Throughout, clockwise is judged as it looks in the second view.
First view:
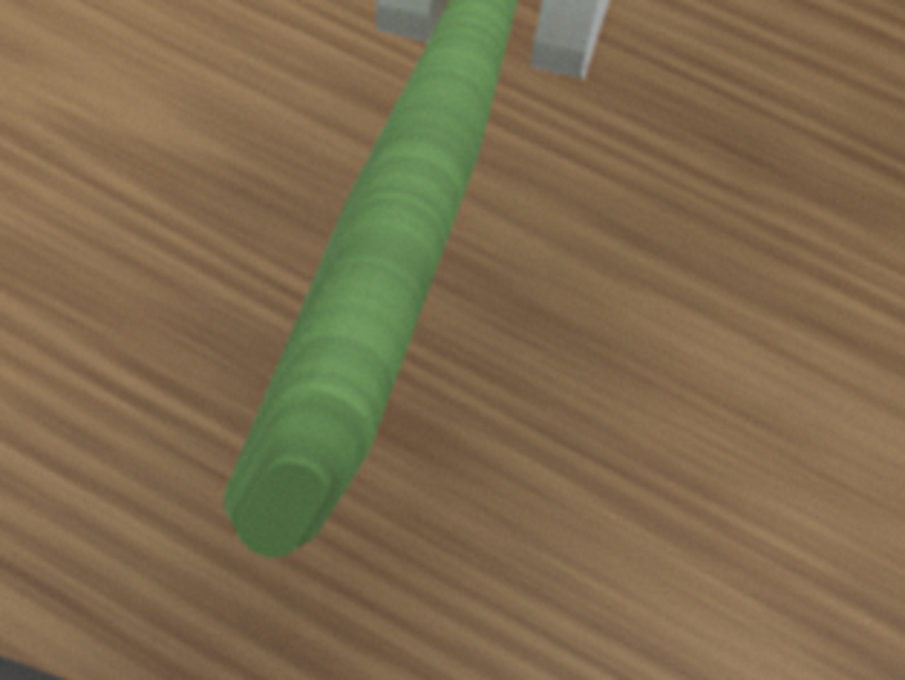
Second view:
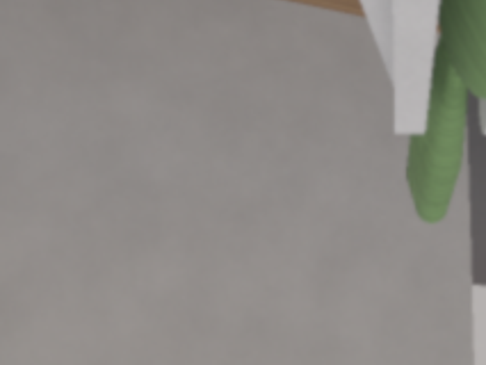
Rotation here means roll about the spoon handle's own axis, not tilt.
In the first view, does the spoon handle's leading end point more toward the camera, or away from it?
toward

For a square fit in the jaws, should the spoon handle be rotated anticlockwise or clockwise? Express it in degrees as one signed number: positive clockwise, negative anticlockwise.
16

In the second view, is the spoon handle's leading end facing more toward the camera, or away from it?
away
